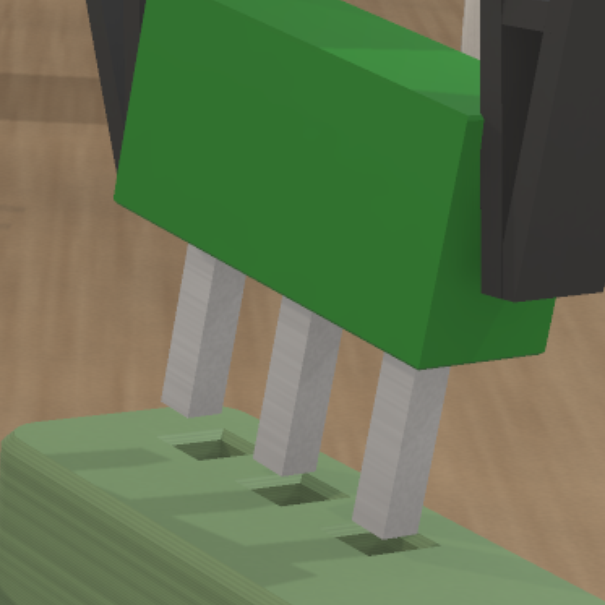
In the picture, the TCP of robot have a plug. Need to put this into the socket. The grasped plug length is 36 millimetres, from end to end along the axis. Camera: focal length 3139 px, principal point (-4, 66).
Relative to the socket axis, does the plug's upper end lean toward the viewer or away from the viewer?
toward

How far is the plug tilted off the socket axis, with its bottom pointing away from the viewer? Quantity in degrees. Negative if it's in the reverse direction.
4

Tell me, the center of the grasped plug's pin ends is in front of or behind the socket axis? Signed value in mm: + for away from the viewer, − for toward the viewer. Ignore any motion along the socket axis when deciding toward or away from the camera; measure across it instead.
-3

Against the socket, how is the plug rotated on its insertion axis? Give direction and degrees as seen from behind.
Anticlockwise 7°

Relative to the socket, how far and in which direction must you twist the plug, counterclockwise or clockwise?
Twist it 7° clockwise.

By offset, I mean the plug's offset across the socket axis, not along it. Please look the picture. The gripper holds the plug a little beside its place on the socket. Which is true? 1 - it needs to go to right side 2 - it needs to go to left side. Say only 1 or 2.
1

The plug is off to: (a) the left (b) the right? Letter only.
a

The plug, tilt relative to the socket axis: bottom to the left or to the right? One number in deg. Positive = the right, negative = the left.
-6

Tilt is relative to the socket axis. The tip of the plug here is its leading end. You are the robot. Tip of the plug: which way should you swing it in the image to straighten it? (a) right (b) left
a

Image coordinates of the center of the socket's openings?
(291, 488)

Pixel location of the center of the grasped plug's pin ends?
(284, 465)

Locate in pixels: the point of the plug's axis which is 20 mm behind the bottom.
(327, 229)

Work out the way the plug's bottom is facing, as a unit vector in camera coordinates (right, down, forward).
[-0.15, 0.95, 0.26]

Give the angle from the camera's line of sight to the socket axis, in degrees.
72

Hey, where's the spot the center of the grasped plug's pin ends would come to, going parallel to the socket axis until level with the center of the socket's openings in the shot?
(281, 498)

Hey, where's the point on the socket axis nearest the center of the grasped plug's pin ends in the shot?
(294, 455)
